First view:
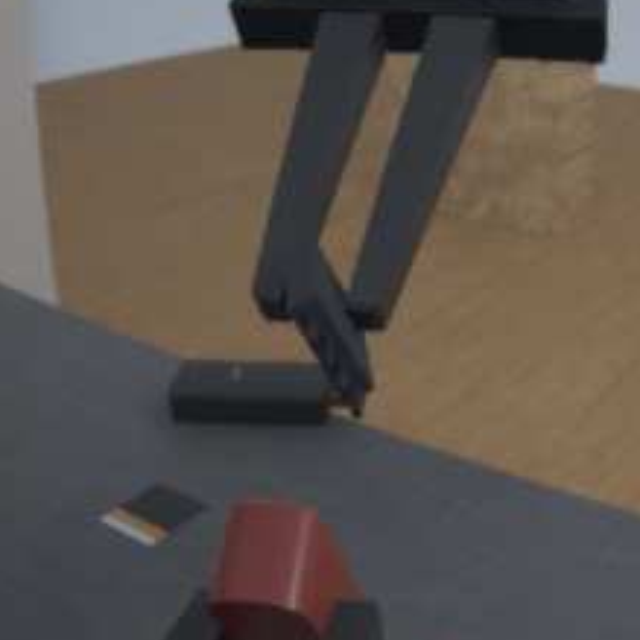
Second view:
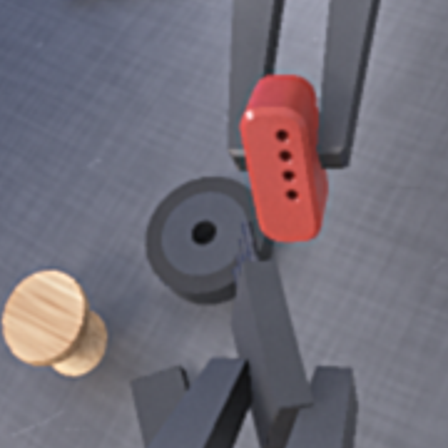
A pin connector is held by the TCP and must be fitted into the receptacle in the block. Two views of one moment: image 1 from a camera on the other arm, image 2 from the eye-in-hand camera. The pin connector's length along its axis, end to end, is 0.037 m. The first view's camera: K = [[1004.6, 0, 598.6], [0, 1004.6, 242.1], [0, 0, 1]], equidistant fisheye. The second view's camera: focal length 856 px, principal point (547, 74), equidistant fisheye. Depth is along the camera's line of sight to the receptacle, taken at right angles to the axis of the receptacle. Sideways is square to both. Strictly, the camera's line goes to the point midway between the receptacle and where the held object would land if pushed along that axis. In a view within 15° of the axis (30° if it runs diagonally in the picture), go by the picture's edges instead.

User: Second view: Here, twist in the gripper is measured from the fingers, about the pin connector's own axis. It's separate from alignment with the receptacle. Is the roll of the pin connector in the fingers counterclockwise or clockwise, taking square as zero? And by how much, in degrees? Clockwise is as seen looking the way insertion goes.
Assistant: Clockwise, 24 deg

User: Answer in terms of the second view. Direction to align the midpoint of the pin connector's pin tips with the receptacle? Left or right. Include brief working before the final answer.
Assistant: Tip at (241, 247), receptacle at (287, 166)
Gap along the axis ≈ 29.5 mm
Pushed straight in, it lands at (268, 162)
Its miss has a component of 19.0 px left
Scale that way ≈ 4.6 px/mm
Offset = 19.0 / 4.6 = 4.1 mm
Answer: Right

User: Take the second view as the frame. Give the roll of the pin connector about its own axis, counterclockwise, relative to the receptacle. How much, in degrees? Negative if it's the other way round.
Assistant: -18

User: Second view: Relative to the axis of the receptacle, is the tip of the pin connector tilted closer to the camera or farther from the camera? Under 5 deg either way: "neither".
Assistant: Closer

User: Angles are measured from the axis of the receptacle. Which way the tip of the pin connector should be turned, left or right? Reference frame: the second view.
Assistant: It should be turned to the right.

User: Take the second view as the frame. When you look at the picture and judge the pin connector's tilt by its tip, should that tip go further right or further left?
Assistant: The tip should go further right.
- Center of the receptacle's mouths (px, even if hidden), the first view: (281, 543)
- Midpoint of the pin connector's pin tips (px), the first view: (335, 380)
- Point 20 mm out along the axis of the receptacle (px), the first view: (304, 432)
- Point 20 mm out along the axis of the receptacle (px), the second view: (271, 222)
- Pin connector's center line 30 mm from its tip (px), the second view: (276, 392)
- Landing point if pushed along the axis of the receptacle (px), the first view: (305, 540)

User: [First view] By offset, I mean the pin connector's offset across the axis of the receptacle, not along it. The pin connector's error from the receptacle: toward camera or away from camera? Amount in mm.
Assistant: Toward camera, 2.5 mm.

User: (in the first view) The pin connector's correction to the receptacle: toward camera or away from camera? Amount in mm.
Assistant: Away from camera, 2.5 mm.
